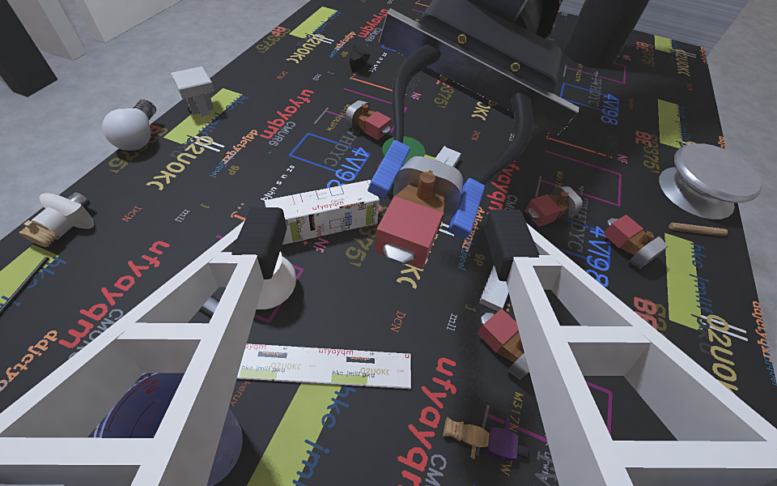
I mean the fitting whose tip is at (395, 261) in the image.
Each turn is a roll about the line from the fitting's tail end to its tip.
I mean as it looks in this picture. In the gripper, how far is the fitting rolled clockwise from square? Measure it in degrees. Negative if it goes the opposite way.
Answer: -13
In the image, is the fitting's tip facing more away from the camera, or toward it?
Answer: toward
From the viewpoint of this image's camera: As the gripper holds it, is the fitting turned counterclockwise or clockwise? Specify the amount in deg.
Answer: counterclockwise, 13°
